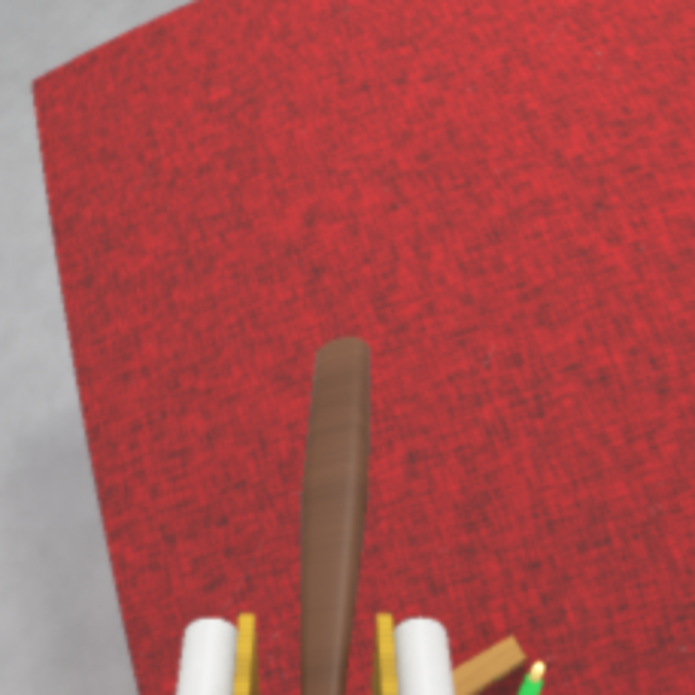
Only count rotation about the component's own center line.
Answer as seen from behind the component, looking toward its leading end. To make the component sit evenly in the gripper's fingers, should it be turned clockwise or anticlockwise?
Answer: clockwise

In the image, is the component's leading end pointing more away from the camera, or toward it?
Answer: away

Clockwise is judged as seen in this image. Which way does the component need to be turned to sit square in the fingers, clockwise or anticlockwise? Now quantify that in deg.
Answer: clockwise, 18°

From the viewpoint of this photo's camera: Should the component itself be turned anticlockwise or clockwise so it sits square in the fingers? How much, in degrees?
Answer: clockwise, 18°
